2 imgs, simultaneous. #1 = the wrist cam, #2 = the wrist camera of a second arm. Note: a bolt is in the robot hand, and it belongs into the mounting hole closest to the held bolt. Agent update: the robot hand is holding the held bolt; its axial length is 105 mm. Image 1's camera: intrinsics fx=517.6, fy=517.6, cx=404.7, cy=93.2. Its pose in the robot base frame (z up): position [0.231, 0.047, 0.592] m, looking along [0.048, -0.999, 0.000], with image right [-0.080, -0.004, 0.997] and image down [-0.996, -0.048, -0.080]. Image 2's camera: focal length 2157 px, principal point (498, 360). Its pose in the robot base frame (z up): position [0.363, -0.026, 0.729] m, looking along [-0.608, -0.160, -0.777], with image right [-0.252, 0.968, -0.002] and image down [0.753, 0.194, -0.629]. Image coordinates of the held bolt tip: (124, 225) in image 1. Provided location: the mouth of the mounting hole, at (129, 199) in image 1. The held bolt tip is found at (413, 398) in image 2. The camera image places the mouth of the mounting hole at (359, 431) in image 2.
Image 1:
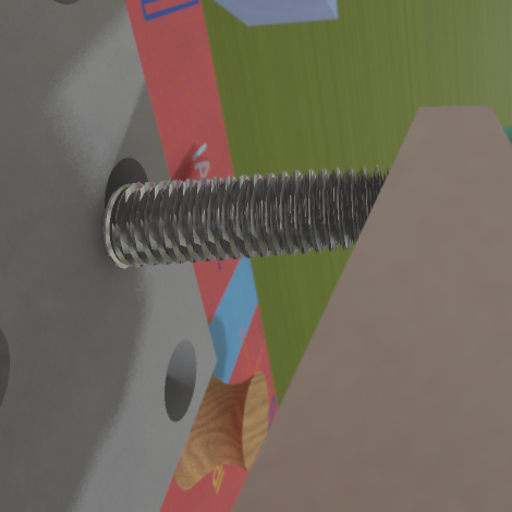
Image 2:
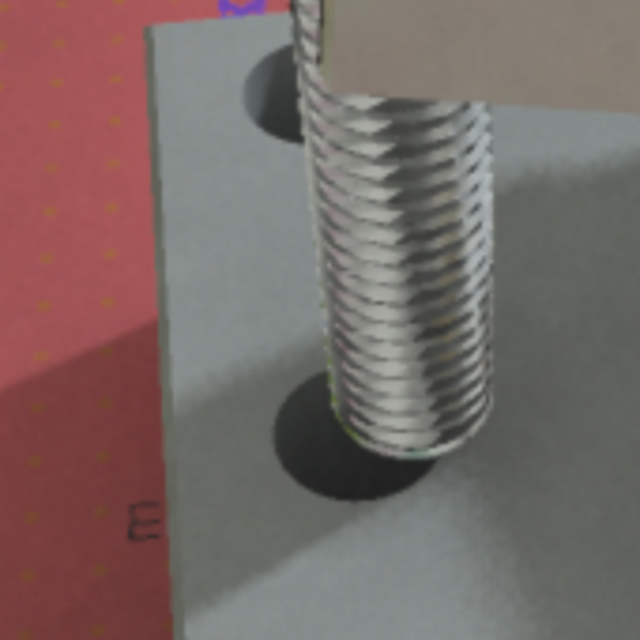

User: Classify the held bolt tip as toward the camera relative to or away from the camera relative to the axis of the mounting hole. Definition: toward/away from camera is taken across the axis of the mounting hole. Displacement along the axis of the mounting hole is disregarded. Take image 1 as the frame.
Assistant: toward
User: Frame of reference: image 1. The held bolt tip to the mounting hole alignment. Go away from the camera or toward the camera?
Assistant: away
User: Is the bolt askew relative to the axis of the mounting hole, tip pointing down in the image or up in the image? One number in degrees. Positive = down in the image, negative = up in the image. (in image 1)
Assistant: -0.2
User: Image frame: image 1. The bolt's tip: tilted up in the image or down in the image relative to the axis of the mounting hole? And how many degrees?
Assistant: up, 0.2°
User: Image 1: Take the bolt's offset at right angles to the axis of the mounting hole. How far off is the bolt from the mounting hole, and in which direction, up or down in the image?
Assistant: 5.9 mm down
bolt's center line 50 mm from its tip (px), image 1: (334, 208)
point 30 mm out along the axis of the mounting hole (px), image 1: (249, 190)
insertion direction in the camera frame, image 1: [-1.00, 0.08, 0.00]
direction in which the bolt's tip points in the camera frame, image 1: [-1.00, 0.08, 0.00]
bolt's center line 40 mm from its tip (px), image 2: (399, 166)
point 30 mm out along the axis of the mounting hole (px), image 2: (345, 265)
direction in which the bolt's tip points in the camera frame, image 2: [0.00, 0.63, 0.77]
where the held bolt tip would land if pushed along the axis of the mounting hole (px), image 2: (413, 406)
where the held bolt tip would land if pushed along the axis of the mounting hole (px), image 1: (118, 225)
